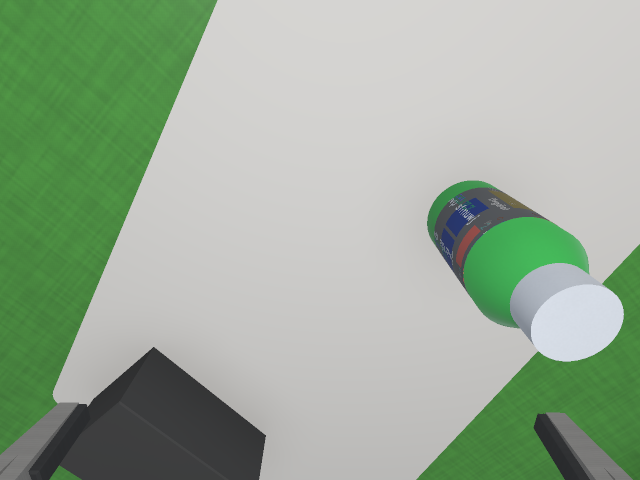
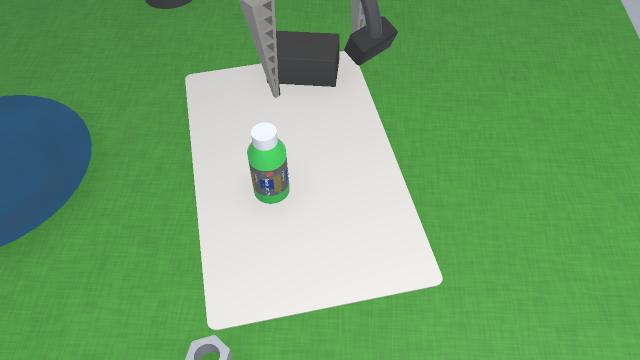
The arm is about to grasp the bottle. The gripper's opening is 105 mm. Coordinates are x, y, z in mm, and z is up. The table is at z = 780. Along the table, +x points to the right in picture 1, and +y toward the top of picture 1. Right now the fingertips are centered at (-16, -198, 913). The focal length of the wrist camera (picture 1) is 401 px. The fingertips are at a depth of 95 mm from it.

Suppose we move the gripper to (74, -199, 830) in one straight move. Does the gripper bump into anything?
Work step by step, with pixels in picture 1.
Path of the gripper's tip: (313, 415) to (524, 267)
Height above the table: 133 mm to 50 mm
After 49 mm, a finger hits the bottle at (602, 332).
Answer: Yes

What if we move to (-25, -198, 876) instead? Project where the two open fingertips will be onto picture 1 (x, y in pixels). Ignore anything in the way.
(123, 321) and (448, 329)

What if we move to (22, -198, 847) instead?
(277, 280) and (547, 286)

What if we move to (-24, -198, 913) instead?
(55, 410) and (499, 419)

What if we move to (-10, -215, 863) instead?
(186, 342) and (471, 349)

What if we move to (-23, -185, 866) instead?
(133, 272) and (448, 280)

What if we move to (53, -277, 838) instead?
(349, 417) and (565, 422)
